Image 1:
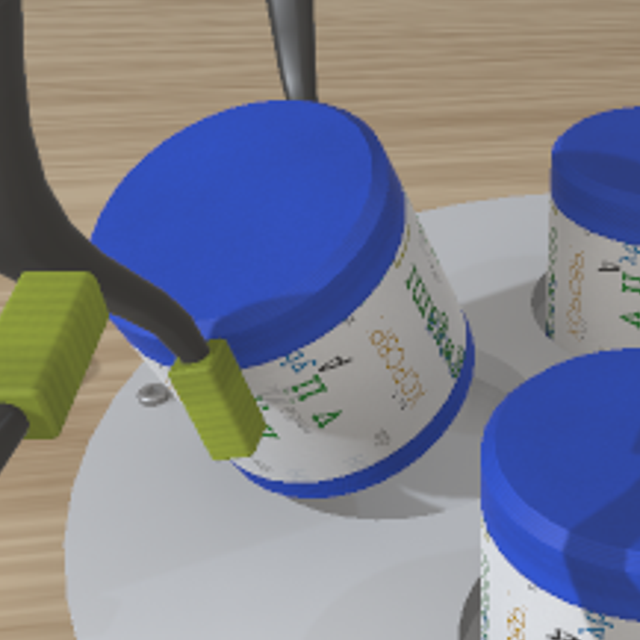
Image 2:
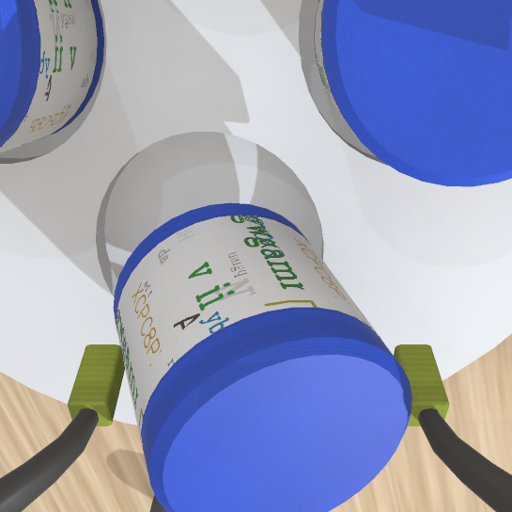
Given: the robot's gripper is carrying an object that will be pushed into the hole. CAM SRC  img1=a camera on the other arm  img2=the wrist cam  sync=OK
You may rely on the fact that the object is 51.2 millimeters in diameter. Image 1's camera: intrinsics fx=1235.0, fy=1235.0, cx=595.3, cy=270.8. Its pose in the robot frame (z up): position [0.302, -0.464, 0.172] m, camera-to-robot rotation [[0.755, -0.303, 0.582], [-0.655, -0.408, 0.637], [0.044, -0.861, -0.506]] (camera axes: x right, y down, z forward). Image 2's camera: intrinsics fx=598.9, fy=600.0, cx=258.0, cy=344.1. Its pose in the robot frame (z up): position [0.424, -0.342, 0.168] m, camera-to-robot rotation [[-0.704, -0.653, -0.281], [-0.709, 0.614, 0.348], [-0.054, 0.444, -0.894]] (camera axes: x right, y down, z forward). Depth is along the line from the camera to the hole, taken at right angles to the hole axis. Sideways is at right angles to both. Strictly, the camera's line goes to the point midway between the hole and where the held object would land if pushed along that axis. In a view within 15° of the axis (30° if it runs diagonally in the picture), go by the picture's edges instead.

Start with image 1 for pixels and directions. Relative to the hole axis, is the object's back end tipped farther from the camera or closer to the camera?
closer

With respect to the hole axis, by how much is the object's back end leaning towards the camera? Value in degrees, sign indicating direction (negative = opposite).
+17.4

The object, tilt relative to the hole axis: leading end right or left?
right

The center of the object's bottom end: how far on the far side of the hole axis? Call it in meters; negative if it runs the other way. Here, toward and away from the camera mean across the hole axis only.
-0.0011

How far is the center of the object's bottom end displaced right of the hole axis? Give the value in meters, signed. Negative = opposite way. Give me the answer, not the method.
-0.0085
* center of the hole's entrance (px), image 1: [396, 419]
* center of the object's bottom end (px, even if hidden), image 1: [349, 384]
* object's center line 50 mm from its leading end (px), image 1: [238, 214]
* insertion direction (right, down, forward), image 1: [-0.04, 0.86, 0.51]
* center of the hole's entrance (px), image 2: [209, 251]
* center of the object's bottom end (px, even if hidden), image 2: [217, 295]
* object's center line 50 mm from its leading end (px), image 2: [285, 444]
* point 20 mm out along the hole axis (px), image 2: [197, 278]
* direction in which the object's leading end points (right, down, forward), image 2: [-0.30, -0.61, 0.73]
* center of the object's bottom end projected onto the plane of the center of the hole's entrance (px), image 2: [222, 281]
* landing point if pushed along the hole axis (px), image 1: [352, 426]

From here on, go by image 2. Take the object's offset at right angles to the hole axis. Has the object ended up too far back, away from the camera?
Yes

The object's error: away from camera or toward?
Away from the camera.

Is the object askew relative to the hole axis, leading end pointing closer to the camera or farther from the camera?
closer

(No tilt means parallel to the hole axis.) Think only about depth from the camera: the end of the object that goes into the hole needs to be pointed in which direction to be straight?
Away from the camera
